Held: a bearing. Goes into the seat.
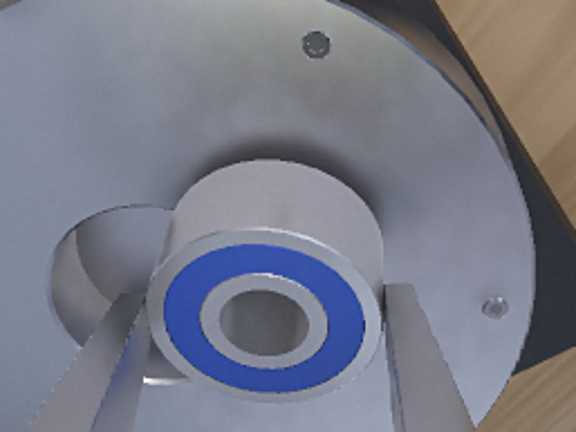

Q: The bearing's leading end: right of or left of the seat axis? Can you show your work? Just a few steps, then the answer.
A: Leading end at [275, 252], seat at [154, 300]
Gap along the axis ≈ 2.7 mm
Pushed straight in, it lands at [277, 244]
Its miss has a component of 105.4 px right
Scale that way ≈ 5.39 px/mm
Offset = 105.4 / 5.39 = 19.6 mm
So: Right

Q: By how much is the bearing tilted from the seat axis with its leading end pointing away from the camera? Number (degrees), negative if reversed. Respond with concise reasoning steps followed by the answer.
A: If it were straight, the bearing would be seen about 31° from end-on
It's seen about 38° from end-on
Its back end leans 38 - 31 = 7° farther from the camera, so its leading end points closer to the camera
So: -7

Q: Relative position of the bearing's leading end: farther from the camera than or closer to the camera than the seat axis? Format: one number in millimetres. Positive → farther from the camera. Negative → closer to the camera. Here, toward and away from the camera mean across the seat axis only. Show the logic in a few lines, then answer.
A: Leading end at [275, 252], seat at [154, 300]
Gap along the axis ≈ 2.7 mm
Pushed straight in, it lands at [277, 244]
Its miss has a component of 83.8 px closer to the camera
Scale that way ≈ 4.48 px/mm
Offset = 83.8 / 4.48 = 18.7 mm
So: -18.7

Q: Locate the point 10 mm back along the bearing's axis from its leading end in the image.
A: [270, 287]

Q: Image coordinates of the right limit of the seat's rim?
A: [255, 325]

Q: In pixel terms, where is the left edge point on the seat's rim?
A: [49, 275]

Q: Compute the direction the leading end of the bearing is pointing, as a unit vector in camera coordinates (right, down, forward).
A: [0.05, -0.64, 0.77]

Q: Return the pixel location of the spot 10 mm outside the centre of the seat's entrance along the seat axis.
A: [143, 331]

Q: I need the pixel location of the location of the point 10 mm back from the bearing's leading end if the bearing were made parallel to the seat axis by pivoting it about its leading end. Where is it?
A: [271, 281]
